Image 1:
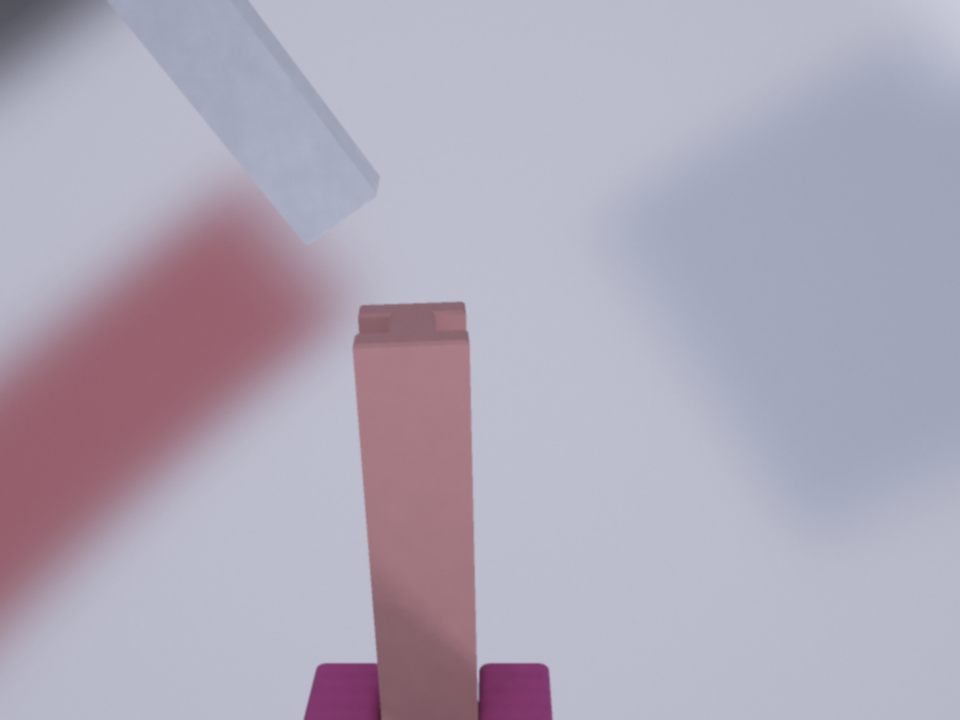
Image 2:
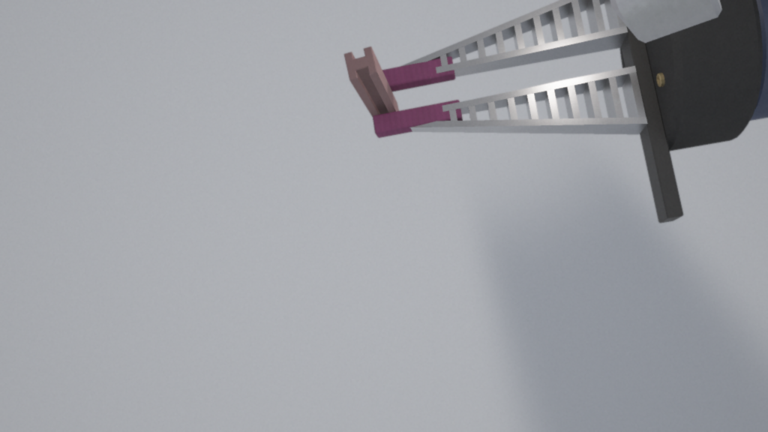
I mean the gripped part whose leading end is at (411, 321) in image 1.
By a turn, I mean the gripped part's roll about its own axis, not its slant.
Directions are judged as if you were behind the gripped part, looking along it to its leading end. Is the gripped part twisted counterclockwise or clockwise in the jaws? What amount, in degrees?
4.2° clockwise
